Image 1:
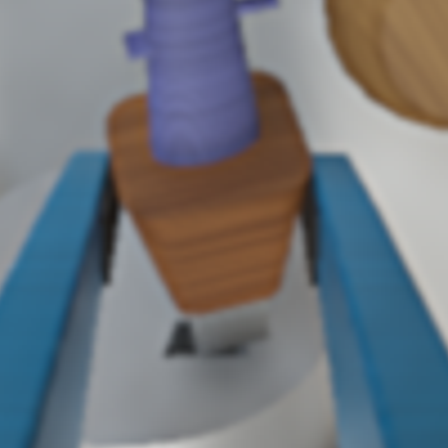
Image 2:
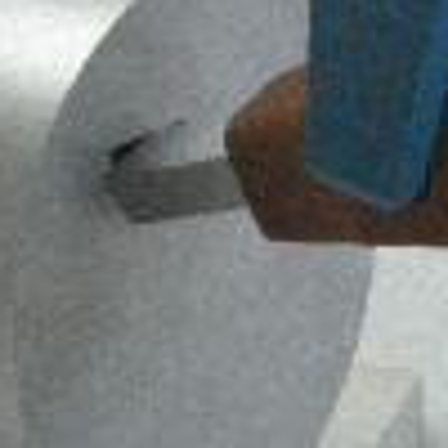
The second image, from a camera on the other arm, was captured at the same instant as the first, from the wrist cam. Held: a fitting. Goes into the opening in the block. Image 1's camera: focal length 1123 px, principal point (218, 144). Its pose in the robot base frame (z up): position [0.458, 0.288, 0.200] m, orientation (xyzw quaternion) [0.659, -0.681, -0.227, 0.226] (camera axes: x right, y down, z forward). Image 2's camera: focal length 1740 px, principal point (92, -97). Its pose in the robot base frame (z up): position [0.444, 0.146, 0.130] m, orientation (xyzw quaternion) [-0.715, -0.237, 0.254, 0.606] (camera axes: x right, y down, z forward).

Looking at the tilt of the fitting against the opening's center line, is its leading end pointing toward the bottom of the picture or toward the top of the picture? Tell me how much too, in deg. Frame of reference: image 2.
15° down

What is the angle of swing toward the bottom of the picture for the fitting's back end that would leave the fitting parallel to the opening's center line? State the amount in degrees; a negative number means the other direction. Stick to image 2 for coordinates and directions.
15

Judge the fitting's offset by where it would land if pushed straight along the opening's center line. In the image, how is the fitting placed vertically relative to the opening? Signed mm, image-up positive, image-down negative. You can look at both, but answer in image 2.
-1.5 mm

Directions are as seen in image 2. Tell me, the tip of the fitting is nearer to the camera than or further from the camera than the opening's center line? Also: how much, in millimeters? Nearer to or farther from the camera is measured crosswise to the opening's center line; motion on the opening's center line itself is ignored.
3.5 mm nearer

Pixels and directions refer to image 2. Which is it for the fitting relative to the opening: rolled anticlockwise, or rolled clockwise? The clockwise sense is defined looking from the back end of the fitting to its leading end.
Anticlockwise

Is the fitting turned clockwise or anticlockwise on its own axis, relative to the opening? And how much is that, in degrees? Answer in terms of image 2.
12° anticlockwise

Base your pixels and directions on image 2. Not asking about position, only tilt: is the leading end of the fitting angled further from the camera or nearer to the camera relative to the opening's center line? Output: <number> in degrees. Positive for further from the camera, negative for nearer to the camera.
4

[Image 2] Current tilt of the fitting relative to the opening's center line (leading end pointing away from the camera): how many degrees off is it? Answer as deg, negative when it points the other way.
4
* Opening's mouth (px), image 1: (206, 337)
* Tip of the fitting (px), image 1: (229, 330)
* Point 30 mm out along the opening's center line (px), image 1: (198, 196)
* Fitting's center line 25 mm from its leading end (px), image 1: (219, 248)
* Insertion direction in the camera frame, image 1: [0.03, 0.79, 0.61]
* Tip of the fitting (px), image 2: (139, 180)
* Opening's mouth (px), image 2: (150, 168)
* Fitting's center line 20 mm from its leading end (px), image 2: (285, 154)
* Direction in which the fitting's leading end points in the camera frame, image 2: [-0.74, 0.23, 0.63]
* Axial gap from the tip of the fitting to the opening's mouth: 1.5 mm
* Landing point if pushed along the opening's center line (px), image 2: (129, 178)
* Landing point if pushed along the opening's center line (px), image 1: (229, 336)

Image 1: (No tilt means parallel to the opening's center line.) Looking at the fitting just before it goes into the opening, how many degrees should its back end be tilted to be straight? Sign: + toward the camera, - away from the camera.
-15°
